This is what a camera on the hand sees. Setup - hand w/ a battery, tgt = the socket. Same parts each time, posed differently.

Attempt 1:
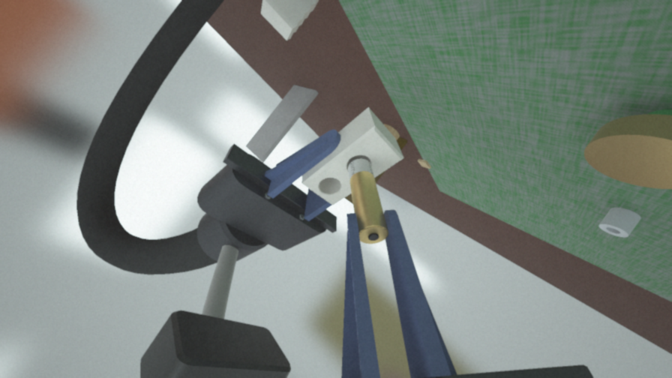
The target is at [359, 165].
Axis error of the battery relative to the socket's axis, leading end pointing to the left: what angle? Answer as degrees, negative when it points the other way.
0

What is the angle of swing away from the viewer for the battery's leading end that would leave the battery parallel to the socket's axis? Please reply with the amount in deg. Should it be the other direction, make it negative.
0
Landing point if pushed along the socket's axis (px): [359, 165]
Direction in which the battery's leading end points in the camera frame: [-0.05, -0.68, 0.73]

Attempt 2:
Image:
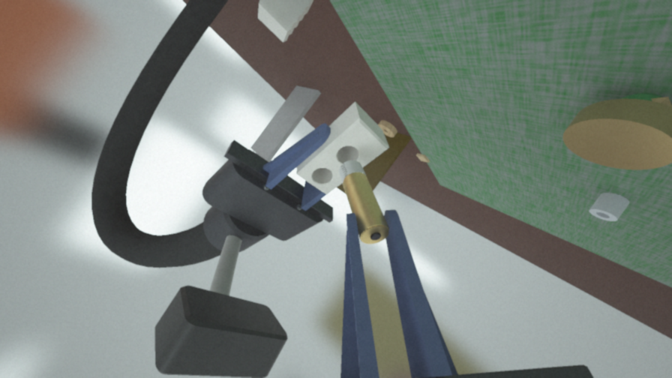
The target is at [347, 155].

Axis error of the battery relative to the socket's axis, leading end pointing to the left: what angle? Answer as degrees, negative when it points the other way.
8
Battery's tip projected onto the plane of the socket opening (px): [347, 153]
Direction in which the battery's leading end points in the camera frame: [-0.18, -0.66, 0.73]

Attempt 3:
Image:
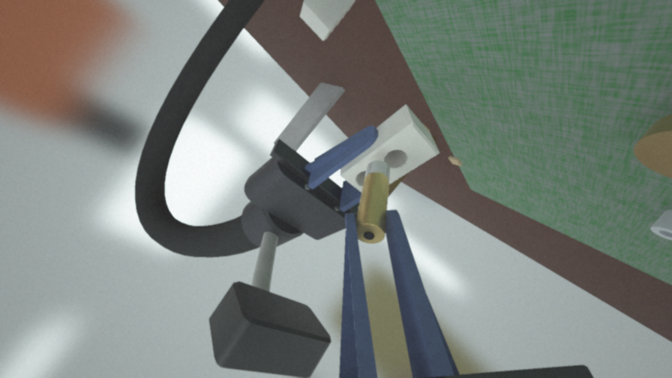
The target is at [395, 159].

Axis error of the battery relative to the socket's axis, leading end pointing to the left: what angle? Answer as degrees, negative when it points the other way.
-9

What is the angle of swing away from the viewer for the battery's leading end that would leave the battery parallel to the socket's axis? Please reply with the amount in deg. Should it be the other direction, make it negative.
-5
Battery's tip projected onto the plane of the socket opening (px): [376, 156]
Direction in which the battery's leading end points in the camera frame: [0.21, -0.65, 0.73]

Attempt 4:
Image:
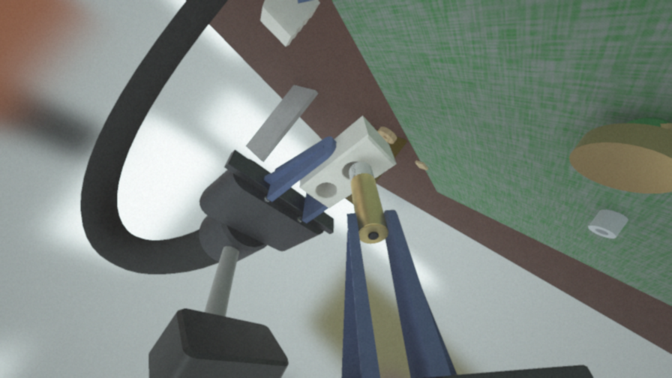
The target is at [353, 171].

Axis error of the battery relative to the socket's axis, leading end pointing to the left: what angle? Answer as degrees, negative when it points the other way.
0

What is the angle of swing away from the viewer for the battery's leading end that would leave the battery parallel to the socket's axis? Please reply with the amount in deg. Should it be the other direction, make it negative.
-4
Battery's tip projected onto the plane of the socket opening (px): [359, 165]
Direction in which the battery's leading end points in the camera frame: [-0.04, -0.64, 0.77]
